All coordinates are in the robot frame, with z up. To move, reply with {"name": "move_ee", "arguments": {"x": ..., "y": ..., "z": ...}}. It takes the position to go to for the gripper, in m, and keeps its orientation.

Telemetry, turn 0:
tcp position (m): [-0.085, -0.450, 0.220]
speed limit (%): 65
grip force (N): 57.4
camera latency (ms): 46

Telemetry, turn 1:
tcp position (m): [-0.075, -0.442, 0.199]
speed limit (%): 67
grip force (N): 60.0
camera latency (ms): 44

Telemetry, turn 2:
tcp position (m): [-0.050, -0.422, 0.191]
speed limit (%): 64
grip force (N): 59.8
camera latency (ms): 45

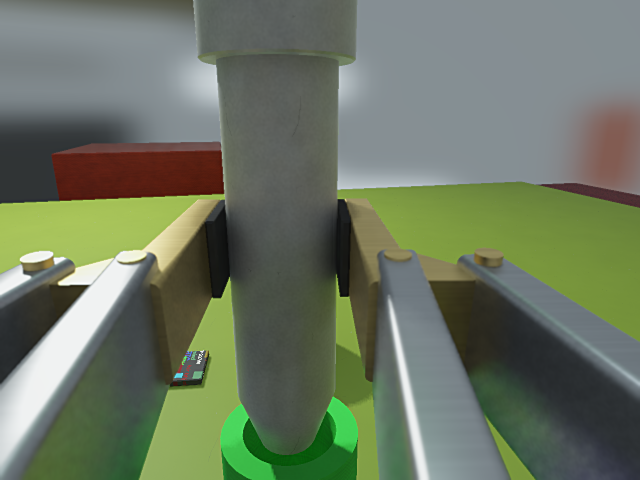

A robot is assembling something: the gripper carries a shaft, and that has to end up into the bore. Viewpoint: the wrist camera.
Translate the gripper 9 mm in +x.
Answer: {"name": "move_ee", "arguments": {"x": -0.041, "y": -0.422, "z": 0.191}}
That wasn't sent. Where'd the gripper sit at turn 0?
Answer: [-0.085, -0.450, 0.220]
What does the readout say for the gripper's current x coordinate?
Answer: -0.050 m
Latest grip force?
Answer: 59.8 N
